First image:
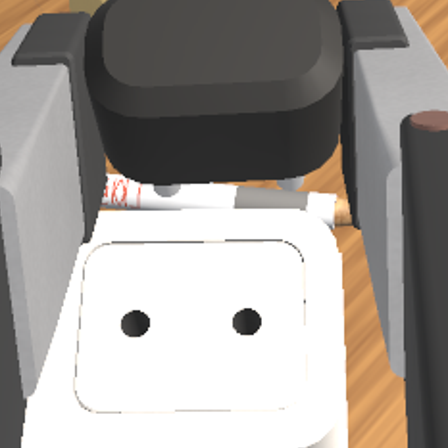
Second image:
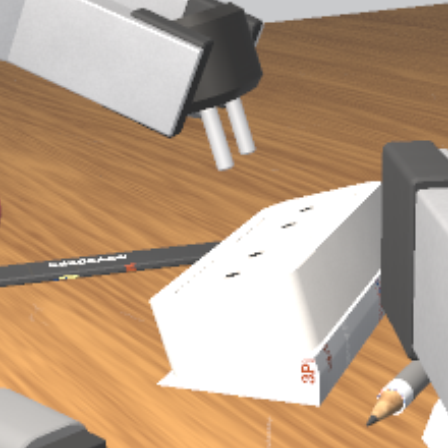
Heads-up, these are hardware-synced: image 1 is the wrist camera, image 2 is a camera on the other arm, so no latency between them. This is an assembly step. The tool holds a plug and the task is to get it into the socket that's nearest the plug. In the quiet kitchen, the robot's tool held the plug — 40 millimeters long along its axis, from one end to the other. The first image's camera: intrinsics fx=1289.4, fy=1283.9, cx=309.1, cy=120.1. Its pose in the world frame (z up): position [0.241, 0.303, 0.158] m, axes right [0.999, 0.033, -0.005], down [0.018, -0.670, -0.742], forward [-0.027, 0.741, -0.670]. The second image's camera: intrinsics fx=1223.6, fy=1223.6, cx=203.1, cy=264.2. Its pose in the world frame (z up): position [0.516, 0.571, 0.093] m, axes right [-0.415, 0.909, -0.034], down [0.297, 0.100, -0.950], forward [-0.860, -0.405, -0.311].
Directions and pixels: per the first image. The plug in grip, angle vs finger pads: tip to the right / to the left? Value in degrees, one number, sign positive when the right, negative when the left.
0
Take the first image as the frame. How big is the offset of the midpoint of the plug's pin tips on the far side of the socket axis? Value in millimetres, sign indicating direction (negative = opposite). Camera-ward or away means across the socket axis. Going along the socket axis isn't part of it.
9.3
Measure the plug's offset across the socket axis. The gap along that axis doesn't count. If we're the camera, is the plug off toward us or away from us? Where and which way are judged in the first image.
away from us
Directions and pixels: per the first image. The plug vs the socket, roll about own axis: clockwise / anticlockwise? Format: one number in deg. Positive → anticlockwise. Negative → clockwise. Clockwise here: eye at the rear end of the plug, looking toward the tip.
2
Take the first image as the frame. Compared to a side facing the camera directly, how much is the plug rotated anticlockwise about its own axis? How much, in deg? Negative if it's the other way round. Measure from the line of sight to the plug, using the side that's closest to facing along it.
-4
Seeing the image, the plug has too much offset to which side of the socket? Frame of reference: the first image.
The right
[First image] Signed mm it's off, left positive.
-9.4 mm
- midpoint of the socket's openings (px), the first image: [191, 322]
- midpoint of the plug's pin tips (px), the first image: [228, 183]
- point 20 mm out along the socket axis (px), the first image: [181, 274]
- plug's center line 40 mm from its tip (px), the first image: [212, 35]
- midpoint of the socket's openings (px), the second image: [244, 264]
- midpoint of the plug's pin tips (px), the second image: [237, 160]
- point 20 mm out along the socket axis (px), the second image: [223, 197]
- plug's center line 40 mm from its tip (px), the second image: [192, 14]
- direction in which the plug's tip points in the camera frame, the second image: [0.30, 0.93, 0.20]
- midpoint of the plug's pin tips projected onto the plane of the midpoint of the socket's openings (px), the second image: [270, 265]
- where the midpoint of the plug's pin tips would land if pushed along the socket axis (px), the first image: [237, 265]
